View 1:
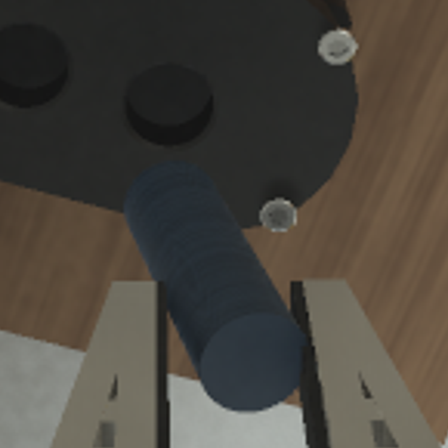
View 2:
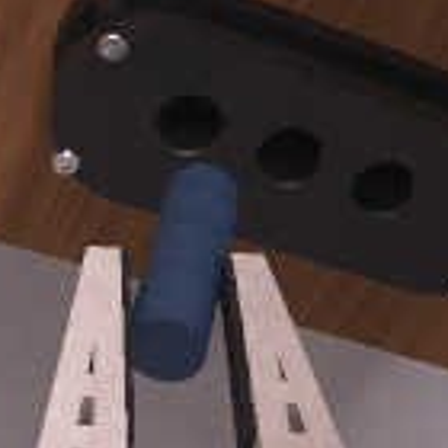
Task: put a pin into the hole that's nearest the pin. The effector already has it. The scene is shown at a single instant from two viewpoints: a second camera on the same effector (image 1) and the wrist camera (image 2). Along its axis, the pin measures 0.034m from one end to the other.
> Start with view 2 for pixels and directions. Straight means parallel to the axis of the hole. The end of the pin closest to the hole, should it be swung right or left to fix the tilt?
It should be swung left.
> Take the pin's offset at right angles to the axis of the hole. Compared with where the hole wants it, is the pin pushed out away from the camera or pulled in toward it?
Pulled in
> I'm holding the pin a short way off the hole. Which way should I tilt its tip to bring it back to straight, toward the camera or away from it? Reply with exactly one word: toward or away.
toward
